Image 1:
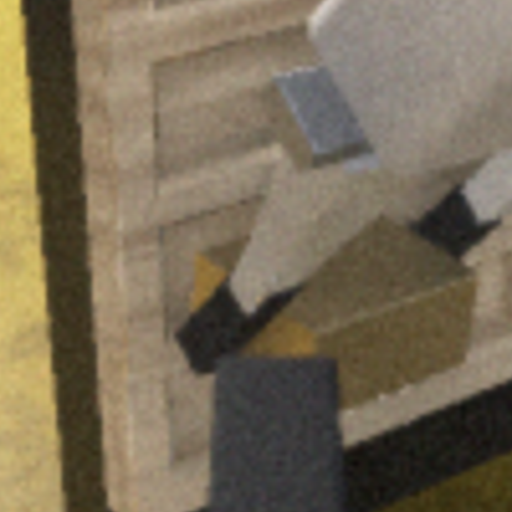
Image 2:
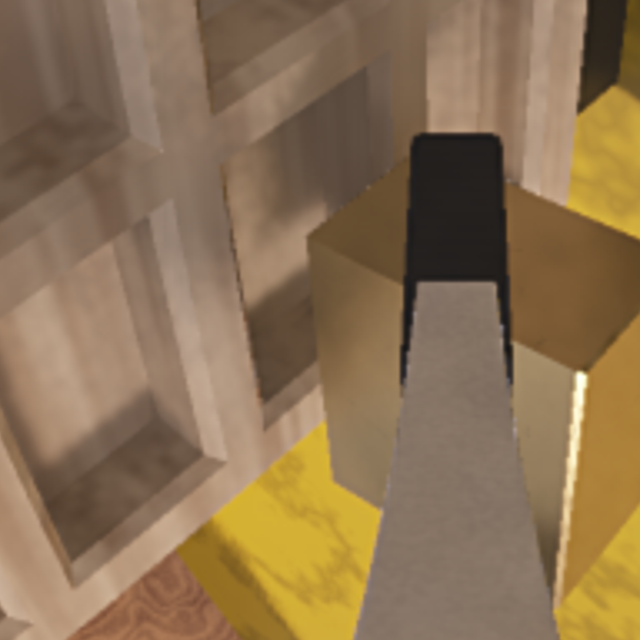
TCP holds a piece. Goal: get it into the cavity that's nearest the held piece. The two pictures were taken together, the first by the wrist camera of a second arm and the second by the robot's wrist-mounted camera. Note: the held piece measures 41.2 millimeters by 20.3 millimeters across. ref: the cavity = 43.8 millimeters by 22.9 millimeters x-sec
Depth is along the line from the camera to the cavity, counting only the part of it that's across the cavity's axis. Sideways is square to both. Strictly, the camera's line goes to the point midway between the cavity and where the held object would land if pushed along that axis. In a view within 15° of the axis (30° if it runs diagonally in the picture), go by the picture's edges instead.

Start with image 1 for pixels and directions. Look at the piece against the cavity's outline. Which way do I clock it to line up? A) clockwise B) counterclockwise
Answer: B

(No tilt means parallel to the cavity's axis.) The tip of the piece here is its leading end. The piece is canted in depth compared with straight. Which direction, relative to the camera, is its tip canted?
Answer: Toward the camera

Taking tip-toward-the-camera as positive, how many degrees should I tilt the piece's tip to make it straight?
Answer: -5 degrees

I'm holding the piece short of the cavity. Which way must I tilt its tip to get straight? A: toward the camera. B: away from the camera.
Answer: B

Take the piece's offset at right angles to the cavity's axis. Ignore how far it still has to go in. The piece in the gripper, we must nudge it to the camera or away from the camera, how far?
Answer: Away from the camera, 4 mm.

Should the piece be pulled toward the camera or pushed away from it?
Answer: pushed
